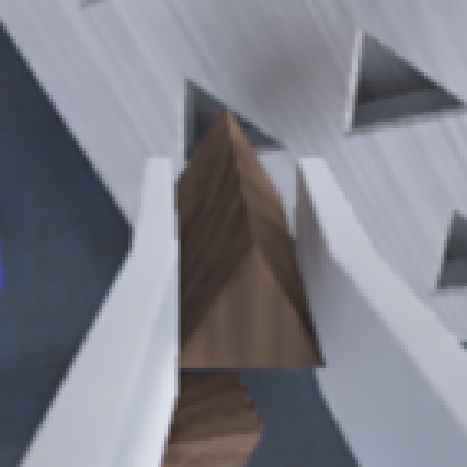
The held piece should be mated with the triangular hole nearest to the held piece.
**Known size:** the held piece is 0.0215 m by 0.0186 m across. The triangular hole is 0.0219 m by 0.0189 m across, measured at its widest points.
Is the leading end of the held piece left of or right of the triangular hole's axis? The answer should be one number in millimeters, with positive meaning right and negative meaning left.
+4
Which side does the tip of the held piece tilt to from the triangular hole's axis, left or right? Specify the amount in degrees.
left, 14 degrees
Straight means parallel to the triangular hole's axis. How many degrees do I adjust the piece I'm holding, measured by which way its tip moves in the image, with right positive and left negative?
14°
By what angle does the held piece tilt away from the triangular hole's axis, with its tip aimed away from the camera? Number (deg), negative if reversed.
+22
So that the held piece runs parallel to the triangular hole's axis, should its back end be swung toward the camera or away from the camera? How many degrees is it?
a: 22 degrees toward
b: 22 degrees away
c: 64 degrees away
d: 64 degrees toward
b
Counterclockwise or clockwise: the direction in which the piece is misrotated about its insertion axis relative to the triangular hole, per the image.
clockwise
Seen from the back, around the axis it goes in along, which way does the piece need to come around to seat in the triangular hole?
Counterclockwise
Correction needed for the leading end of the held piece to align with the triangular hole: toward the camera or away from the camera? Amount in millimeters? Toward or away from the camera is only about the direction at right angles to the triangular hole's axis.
away, 4 mm
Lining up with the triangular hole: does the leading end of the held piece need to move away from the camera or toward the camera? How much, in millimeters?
away, 4 mm
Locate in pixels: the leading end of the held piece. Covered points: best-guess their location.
(223, 165)
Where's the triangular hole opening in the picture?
(213, 130)
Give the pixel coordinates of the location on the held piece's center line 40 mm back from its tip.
(246, 302)
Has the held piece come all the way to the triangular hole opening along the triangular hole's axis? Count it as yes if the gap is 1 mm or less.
no
